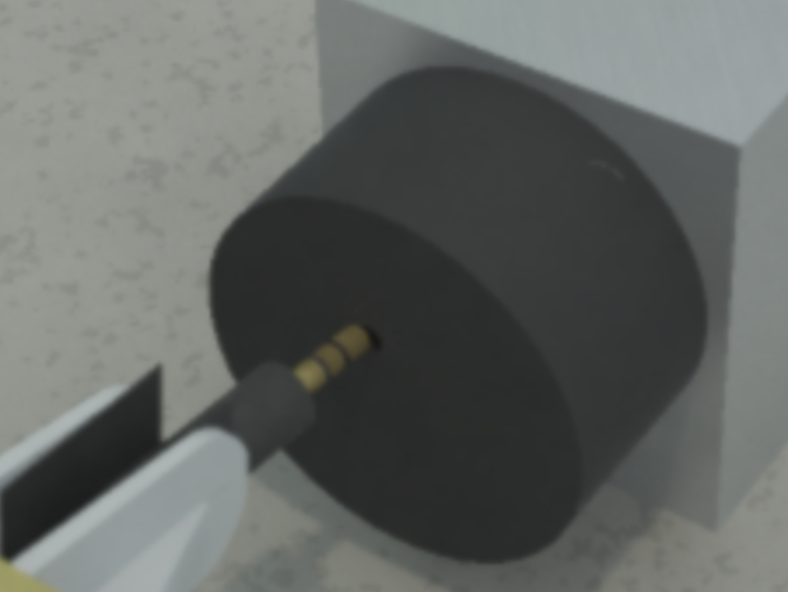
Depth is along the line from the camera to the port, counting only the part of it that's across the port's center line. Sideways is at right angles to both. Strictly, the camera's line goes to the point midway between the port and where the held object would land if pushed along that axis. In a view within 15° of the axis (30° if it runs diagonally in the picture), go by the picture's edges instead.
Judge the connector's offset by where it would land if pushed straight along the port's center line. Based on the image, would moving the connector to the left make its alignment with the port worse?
Yes

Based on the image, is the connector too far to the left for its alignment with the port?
Yes

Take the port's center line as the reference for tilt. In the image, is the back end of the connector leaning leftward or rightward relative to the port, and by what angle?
Leftward, 5.5°

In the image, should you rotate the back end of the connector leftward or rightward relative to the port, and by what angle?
Rightward, 5.5°
